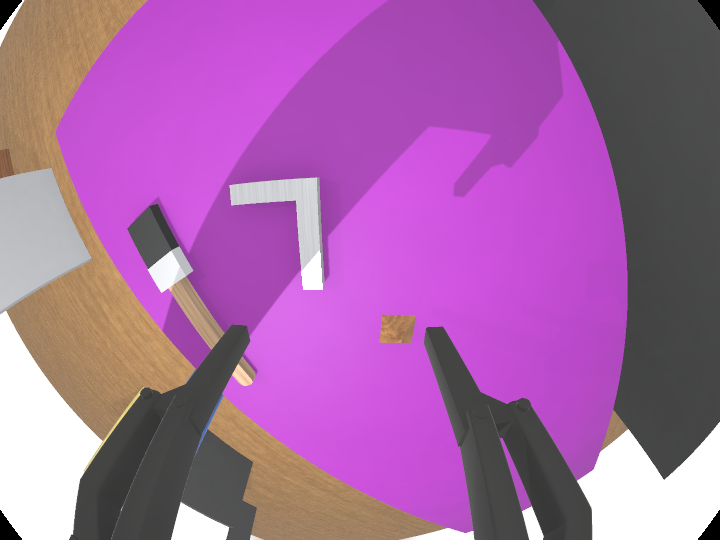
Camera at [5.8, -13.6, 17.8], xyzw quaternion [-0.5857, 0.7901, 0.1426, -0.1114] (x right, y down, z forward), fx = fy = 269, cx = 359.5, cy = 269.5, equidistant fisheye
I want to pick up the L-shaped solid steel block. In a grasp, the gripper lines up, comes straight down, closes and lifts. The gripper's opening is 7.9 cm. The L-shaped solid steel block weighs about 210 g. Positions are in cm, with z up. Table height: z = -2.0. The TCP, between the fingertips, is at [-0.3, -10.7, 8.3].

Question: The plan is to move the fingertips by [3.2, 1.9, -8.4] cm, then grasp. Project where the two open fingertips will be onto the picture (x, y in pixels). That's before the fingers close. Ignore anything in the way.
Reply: [250, 235] and [360, 233]

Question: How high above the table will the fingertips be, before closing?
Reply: 1.9 cm

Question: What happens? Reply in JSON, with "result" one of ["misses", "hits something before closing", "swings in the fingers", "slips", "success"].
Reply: {"result": "misses"}

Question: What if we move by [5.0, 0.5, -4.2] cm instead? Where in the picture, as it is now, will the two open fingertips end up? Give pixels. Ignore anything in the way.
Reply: [232, 217] and [376, 213]

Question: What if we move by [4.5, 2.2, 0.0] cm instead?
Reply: [170, 258] and [344, 256]

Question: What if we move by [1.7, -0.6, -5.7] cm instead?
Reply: [277, 256] and [407, 256]
